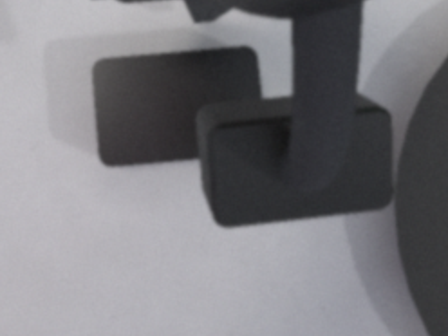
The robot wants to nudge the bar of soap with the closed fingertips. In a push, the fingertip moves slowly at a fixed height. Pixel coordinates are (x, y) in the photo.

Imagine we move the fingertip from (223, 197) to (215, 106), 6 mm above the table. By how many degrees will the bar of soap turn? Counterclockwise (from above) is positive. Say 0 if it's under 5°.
22
